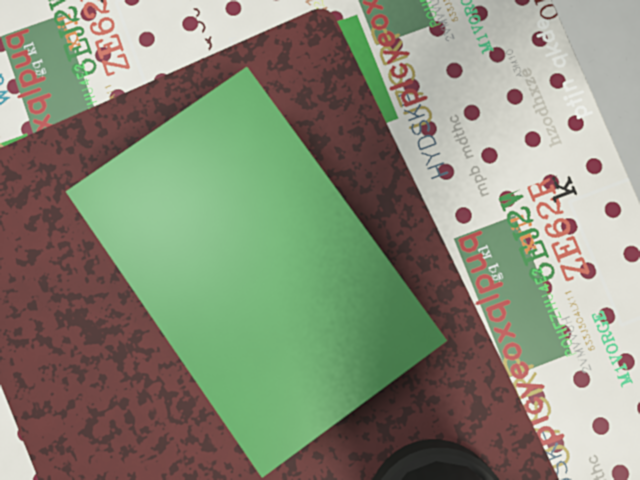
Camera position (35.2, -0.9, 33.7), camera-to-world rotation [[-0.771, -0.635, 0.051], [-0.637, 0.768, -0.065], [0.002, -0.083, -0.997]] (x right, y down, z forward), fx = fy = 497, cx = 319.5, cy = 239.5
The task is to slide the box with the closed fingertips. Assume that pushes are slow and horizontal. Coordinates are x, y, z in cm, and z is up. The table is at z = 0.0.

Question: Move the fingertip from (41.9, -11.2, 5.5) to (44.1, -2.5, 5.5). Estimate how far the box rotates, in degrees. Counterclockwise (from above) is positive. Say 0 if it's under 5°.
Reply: 24

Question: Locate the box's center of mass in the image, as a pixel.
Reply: (262, 267)
